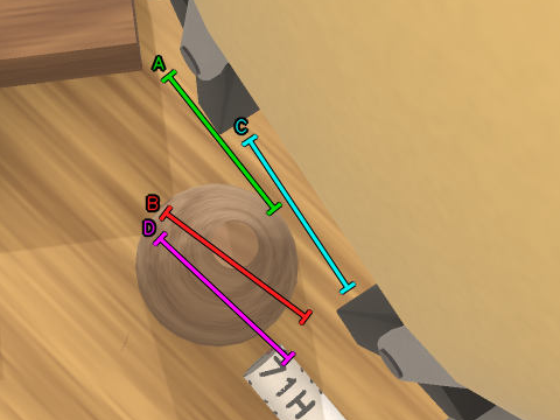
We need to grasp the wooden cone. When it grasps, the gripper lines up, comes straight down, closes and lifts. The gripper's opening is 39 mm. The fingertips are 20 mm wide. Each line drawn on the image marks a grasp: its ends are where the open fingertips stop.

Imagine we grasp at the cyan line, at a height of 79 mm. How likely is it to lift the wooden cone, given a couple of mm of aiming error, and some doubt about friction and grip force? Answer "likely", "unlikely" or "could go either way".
unlikely
